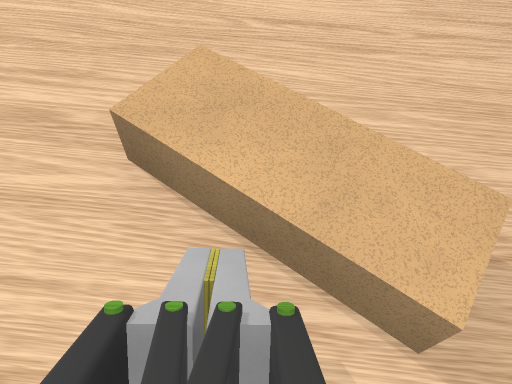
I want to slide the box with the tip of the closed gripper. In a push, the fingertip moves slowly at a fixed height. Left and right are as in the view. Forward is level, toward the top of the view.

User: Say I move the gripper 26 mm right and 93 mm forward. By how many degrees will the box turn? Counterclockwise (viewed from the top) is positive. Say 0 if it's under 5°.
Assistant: -36

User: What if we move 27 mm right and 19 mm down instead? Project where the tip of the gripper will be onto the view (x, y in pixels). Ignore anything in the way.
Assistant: [278, 294]
